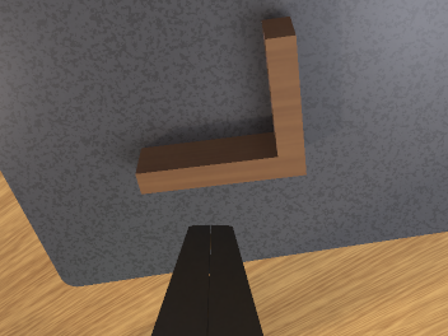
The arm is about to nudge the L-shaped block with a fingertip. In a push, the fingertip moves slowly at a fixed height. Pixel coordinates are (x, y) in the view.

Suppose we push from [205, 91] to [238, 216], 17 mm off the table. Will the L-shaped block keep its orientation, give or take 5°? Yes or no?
No
